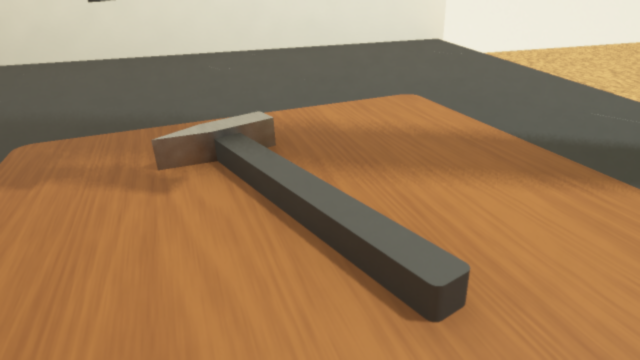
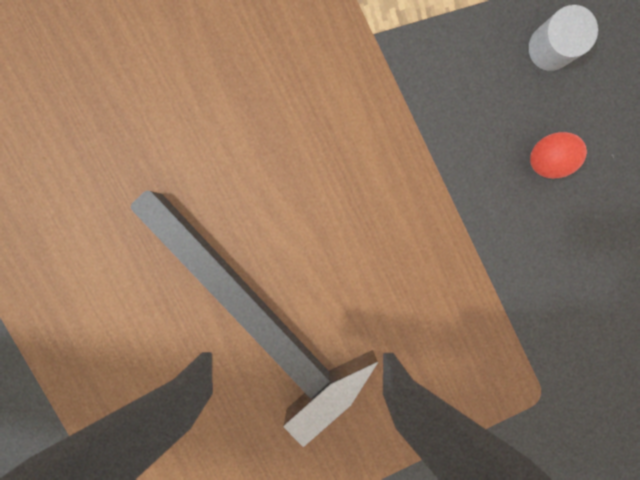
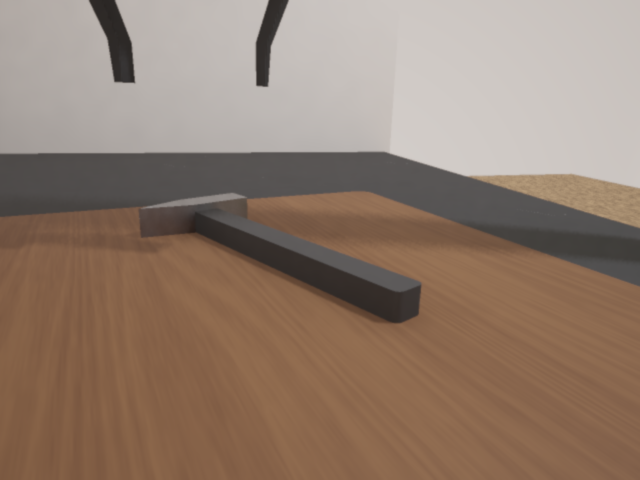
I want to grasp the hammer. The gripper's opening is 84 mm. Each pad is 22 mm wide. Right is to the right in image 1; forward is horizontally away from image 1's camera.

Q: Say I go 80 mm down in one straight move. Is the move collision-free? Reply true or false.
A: true
